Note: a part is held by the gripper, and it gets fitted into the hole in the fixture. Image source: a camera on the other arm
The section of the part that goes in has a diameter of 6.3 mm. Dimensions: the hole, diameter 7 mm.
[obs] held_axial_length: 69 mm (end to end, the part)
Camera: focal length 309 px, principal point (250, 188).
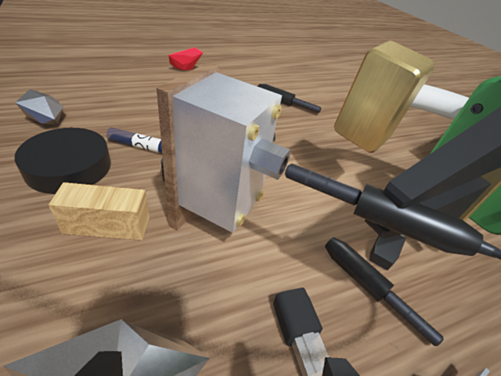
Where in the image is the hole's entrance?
(283, 165)

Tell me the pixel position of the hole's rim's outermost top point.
(286, 157)

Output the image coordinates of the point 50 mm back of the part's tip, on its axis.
(415, 220)

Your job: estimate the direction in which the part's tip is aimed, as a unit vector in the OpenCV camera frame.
[-0.86, -0.38, 0.33]

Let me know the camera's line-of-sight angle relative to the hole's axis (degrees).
78°

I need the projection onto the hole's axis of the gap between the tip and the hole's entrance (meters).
0.0044 m

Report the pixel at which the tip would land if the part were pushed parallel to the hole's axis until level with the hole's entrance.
(277, 165)

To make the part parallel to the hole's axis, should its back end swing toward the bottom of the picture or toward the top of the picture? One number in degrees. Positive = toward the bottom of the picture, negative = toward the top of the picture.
1

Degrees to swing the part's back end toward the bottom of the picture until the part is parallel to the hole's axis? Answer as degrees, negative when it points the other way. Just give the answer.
1

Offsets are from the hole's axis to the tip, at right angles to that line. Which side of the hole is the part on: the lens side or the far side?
the lens side

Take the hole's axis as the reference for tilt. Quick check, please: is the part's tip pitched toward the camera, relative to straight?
No

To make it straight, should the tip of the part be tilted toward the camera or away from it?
The tip should be tilted 3° toward the camera.
